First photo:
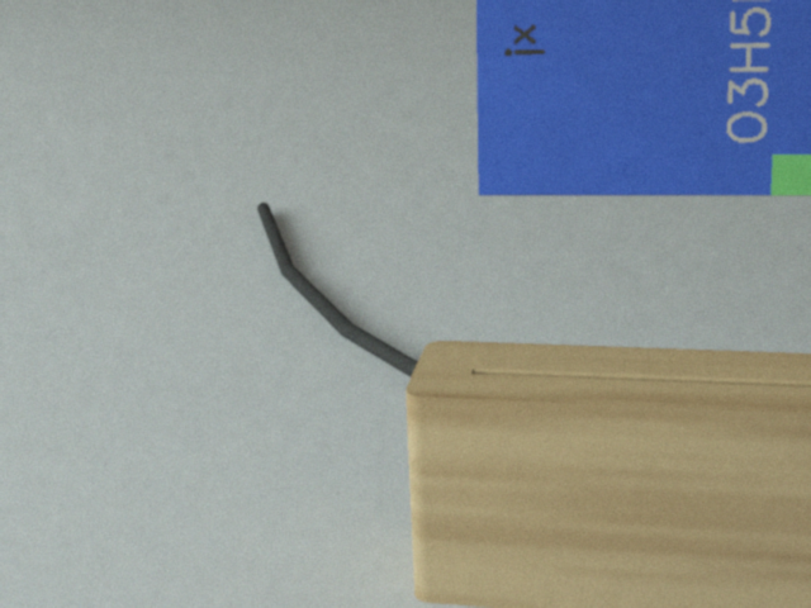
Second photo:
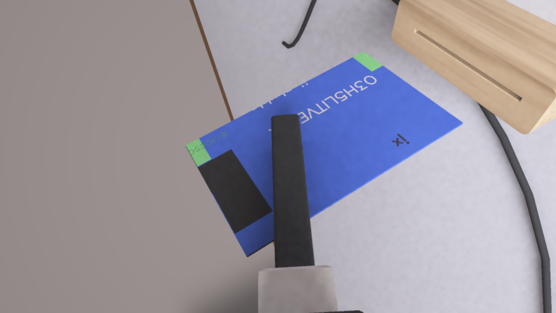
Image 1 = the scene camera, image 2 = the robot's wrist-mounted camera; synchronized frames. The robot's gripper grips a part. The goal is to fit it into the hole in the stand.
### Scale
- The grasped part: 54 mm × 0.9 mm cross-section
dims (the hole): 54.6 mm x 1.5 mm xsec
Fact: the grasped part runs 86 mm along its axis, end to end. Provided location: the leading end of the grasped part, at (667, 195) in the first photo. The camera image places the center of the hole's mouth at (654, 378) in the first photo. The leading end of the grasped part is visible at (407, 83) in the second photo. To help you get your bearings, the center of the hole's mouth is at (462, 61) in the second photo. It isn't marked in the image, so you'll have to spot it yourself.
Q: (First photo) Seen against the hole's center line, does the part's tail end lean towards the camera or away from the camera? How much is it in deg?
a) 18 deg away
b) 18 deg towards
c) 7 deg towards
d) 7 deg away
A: d
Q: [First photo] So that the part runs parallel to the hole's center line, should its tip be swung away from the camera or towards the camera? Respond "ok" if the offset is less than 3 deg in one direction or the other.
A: Away
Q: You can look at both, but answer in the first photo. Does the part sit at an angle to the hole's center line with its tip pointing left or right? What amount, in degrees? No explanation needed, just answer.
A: 0 deg
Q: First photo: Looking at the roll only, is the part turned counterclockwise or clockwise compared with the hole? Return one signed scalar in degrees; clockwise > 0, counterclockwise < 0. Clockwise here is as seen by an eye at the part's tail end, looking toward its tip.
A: -3
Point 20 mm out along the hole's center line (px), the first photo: (658, 252)
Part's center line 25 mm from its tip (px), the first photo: (671, 16)
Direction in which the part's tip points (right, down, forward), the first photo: [0.02, 0.97, 0.24]
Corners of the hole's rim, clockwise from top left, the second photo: (416, 30), (519, 97), (517, 100), (416, 33)
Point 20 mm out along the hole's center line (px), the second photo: (426, 78)
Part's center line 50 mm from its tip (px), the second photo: (300, 144)
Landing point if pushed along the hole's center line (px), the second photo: (460, 59)
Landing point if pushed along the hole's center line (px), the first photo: (662, 379)
